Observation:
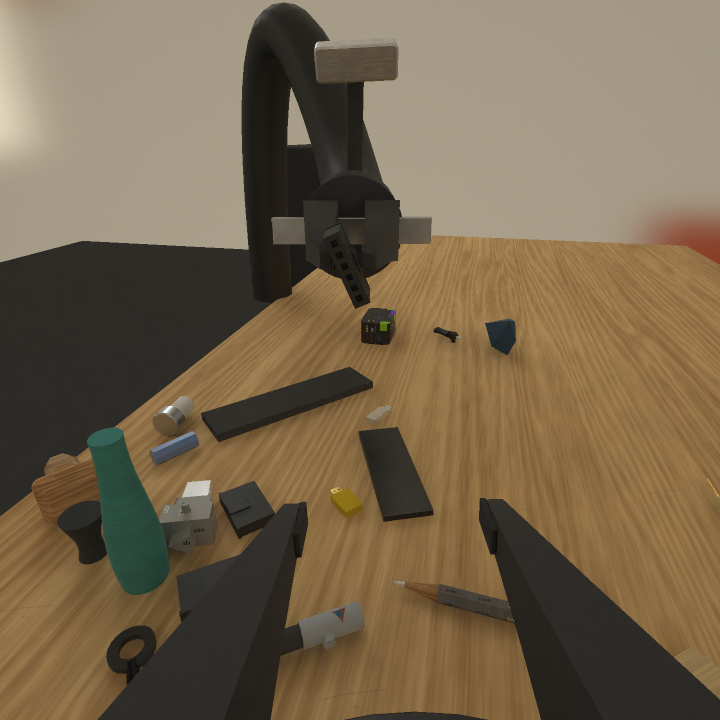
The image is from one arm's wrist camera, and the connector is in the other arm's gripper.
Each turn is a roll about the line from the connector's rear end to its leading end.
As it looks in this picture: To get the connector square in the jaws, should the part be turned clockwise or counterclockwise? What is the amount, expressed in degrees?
23.4° clockwise

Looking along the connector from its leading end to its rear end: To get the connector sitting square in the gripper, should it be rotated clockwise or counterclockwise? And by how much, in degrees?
23.4° clockwise

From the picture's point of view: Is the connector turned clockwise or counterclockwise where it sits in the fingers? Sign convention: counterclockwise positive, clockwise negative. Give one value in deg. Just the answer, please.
23.4

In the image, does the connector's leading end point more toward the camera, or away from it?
toward
